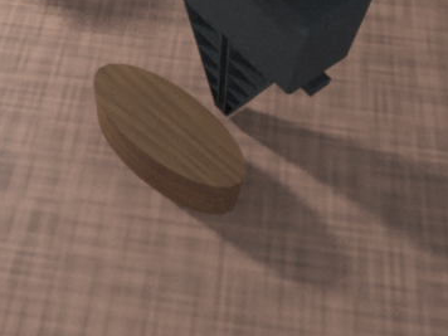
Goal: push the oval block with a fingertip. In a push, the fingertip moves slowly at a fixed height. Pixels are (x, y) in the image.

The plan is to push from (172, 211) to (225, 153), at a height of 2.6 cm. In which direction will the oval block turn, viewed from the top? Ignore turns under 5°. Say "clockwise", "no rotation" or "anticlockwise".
anticlockwise
